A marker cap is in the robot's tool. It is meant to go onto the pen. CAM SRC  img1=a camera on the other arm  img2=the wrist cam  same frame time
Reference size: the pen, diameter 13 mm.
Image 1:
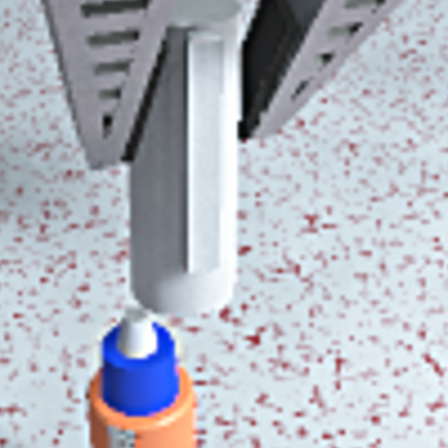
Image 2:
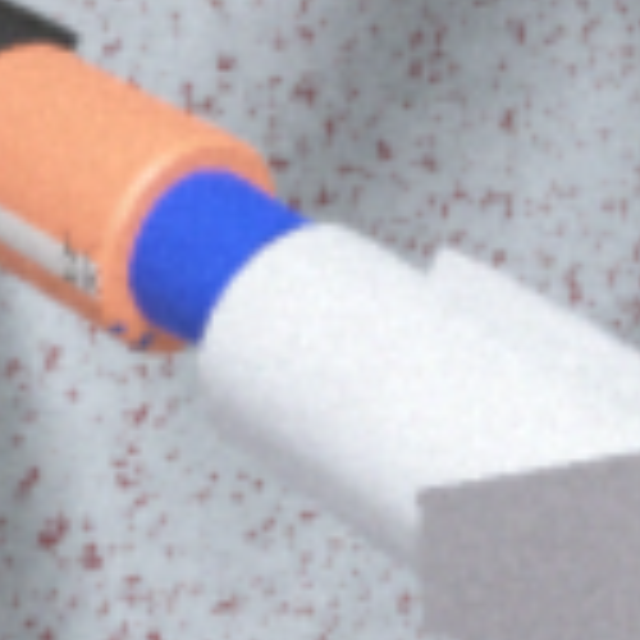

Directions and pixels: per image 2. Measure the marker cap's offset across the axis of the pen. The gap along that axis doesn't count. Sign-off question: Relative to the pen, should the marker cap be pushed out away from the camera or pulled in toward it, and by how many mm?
Out away from the camera, 8 mm

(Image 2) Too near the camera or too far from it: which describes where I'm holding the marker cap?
Too near the camera.

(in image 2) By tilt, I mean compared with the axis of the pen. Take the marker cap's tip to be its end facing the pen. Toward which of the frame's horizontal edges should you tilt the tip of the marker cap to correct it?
Toward the bottom edge

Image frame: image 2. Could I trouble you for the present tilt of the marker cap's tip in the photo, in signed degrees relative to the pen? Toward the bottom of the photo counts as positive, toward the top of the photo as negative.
-2°

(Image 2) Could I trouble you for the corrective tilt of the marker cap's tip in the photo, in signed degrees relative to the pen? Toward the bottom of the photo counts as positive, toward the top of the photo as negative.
+2°
